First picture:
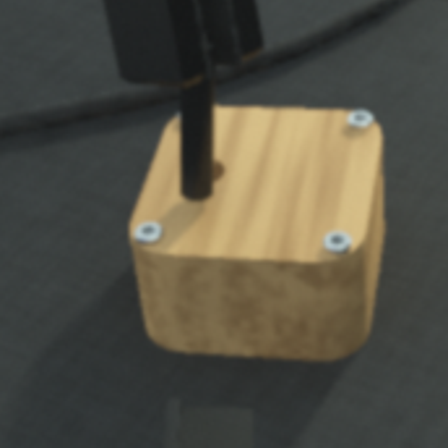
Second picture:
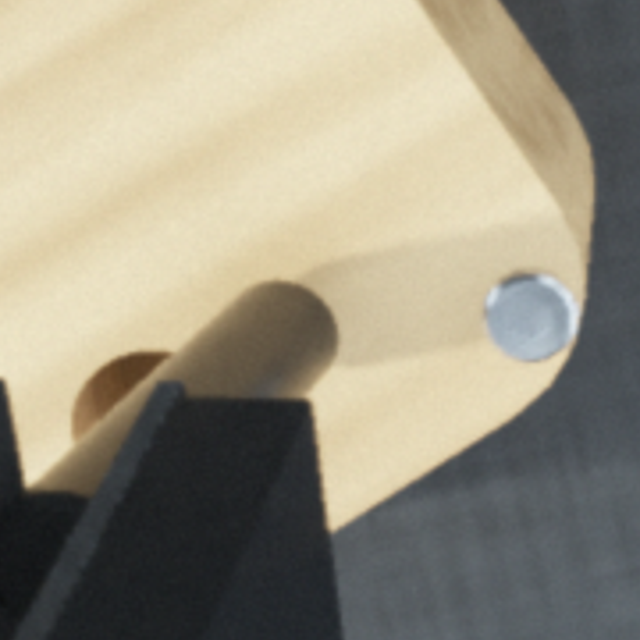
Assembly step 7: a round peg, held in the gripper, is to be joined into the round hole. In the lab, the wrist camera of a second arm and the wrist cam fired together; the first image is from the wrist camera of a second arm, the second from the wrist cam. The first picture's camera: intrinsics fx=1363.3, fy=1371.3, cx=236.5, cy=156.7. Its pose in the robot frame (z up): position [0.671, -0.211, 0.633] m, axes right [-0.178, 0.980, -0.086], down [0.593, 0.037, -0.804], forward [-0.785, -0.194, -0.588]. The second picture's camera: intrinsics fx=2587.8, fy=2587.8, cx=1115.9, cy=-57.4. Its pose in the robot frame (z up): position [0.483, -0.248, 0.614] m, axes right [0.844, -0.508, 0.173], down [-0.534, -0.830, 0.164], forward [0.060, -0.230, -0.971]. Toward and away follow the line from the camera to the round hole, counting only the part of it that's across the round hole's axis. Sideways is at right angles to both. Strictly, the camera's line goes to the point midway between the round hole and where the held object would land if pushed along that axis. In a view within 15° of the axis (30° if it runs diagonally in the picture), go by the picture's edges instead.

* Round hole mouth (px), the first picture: x=203, y=171
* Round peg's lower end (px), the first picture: x=196, y=194
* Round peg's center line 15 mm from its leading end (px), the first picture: x=197, y=136
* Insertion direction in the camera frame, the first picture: [0.09, 0.80, 0.59]
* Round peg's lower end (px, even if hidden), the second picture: x=283, y=333
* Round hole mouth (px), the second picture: x=152, y=424
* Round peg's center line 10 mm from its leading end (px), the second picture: x=234, y=383
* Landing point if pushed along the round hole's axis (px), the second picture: x=286, y=325
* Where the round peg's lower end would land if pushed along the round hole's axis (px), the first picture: x=197, y=200
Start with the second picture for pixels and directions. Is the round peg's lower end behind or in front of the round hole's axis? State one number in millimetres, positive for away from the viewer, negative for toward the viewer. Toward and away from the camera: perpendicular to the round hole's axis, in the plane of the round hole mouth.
-9.7
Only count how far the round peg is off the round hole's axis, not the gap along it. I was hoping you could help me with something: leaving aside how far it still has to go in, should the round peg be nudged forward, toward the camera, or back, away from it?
back
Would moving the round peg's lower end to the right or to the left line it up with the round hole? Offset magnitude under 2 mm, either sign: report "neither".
Left
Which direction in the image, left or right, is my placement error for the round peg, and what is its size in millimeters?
Right, 4.8 mm
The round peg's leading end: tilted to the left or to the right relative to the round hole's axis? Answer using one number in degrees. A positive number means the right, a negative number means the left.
8
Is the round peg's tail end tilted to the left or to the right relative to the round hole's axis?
Left
